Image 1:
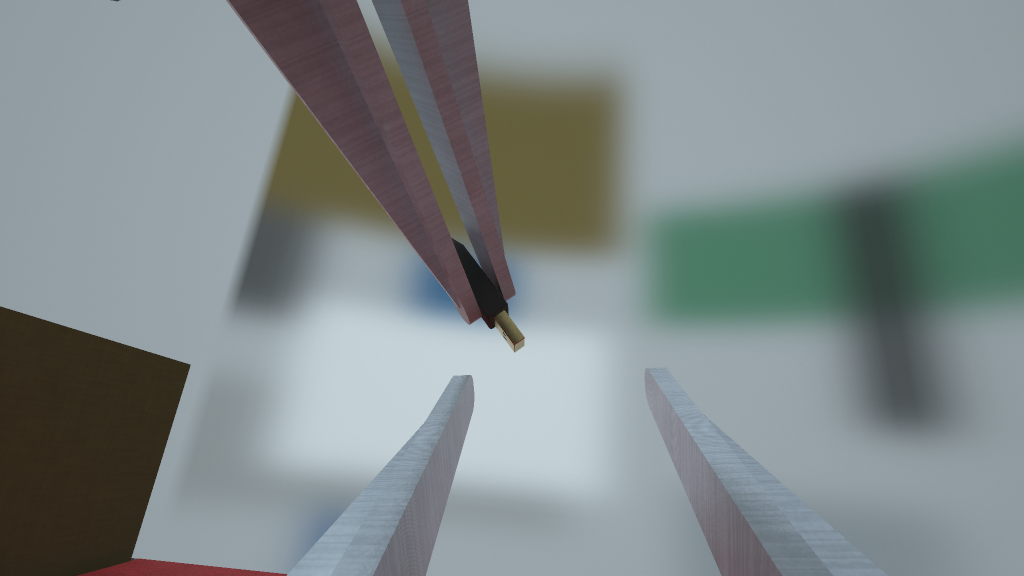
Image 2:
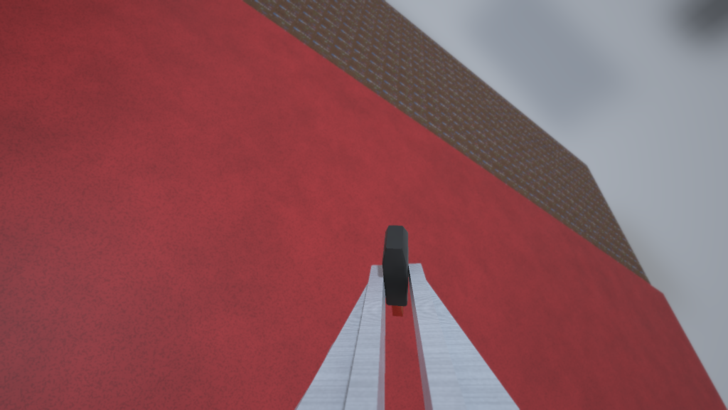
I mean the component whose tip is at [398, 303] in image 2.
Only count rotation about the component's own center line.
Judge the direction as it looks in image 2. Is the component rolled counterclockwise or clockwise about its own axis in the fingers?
Clockwise

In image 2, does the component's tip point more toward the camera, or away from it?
Away

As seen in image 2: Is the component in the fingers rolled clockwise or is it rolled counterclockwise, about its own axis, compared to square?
Clockwise
